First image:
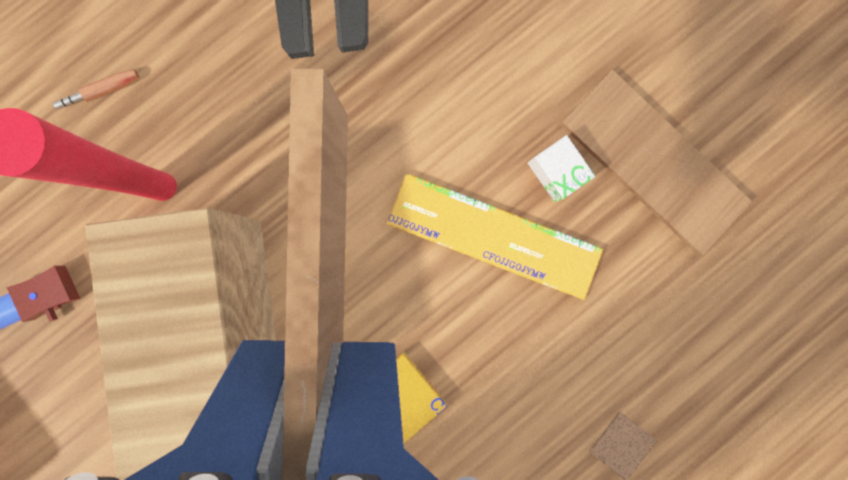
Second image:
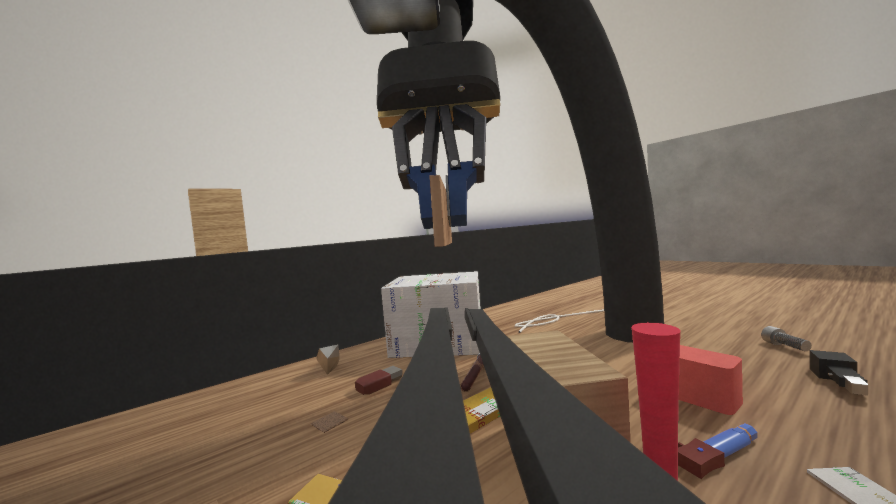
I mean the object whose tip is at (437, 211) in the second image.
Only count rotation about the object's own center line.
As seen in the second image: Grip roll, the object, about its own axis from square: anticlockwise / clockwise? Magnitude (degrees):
1 degree clockwise
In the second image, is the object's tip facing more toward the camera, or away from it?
toward
